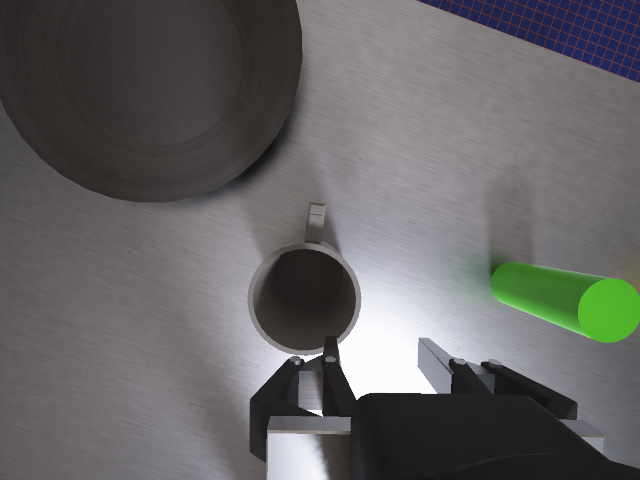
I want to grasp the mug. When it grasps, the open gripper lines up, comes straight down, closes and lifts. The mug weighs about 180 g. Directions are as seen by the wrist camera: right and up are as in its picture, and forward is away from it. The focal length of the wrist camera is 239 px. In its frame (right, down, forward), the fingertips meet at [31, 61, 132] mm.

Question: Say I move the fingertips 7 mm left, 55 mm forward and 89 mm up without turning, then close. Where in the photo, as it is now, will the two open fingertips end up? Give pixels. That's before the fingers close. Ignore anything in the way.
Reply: [322, 204] and [380, 205]

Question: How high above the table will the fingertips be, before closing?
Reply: 44 mm

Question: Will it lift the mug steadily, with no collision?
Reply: No

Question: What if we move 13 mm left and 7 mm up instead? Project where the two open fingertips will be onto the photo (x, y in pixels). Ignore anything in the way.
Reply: [313, 338] and [394, 339]

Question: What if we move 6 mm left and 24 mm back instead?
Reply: [327, 376] and [427, 377]

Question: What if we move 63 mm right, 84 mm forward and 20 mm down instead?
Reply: [399, 329] and [448, 330]

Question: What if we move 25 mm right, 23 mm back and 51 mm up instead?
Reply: [394, 262] and [493, 264]
